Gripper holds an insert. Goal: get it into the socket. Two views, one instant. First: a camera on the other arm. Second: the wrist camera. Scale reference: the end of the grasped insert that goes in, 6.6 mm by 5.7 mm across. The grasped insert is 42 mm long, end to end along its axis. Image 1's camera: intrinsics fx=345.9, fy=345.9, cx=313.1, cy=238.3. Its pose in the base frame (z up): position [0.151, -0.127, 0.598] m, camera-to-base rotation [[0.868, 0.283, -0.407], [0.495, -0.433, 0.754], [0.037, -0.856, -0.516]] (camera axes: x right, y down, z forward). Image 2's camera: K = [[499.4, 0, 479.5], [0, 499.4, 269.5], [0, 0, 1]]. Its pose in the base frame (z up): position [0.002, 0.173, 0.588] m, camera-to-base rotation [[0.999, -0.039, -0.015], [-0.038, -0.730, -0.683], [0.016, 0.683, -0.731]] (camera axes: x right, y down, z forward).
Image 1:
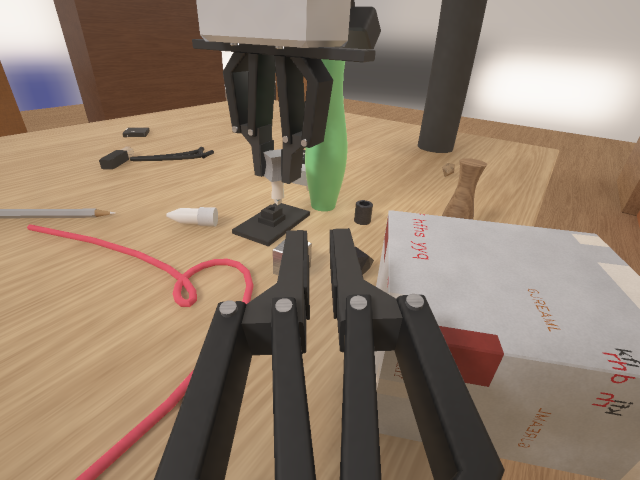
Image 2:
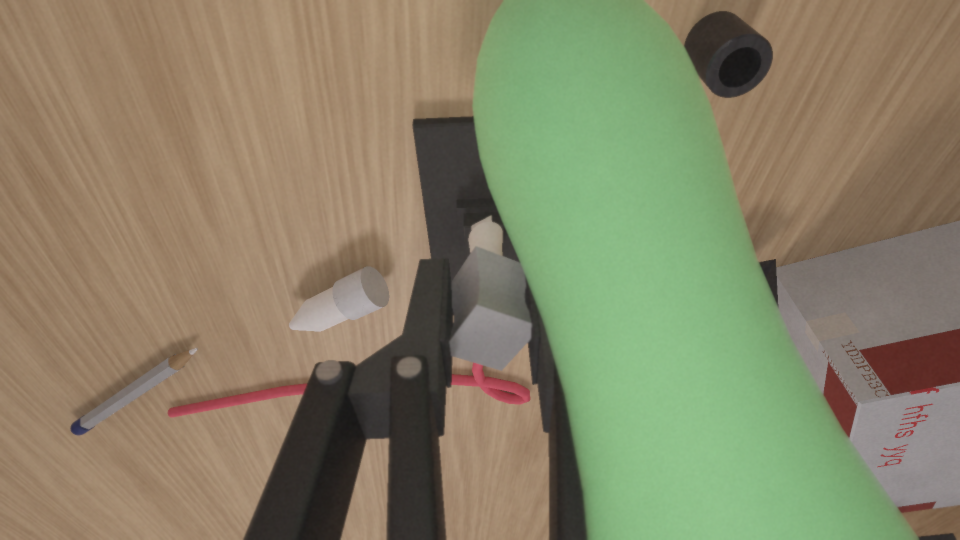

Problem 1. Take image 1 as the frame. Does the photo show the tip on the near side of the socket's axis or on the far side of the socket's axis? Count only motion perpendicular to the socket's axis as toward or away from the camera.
far side

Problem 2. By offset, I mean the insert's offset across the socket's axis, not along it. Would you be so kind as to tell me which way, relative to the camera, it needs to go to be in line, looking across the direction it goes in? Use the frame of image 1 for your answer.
Toward the camera

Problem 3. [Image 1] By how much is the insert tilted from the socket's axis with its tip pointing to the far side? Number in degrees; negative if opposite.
0

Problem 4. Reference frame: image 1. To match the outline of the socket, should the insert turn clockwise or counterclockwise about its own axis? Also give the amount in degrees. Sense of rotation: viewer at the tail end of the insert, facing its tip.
30° counterclockwise

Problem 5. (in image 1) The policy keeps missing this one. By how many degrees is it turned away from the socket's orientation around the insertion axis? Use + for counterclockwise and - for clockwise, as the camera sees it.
-30°
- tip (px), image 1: x=278, y=203
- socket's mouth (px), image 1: x=271, y=208
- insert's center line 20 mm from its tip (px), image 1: x=277, y=180
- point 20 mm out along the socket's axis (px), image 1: x=271, y=185
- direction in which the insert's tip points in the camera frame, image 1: [-0.04, 0.85, 0.52]
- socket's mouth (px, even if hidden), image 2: x=484, y=243
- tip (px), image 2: x=485, y=224
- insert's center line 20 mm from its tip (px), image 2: x=487, y=273
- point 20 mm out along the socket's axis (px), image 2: x=485, y=291
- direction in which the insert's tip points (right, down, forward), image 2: [-0.02, -0.68, 0.73]
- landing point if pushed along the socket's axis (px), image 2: x=484, y=221
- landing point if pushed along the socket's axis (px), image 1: x=278, y=205
